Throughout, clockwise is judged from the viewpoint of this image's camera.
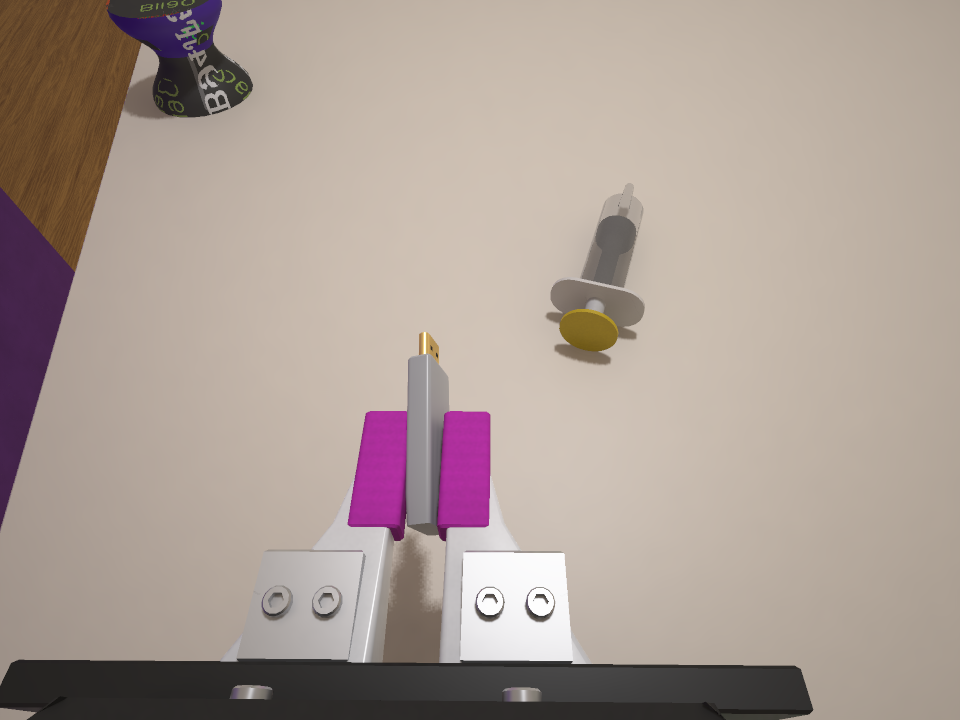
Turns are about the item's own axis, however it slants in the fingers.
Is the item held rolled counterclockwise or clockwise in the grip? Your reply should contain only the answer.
Counterclockwise
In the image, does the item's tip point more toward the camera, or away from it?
Away
